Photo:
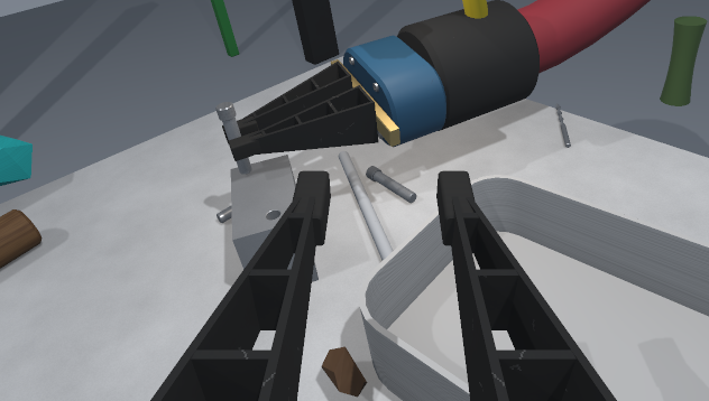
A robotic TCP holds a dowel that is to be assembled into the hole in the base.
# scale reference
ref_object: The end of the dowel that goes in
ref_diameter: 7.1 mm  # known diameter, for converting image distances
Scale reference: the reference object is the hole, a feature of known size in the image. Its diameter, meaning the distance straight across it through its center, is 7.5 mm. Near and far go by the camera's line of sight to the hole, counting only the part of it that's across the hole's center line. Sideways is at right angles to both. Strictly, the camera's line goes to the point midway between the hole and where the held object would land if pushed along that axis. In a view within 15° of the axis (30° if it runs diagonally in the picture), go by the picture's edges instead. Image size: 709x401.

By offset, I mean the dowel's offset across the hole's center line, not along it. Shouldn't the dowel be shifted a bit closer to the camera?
Yes
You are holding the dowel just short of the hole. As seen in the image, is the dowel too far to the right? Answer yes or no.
No
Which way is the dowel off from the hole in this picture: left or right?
left
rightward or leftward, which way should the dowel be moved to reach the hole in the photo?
rightward
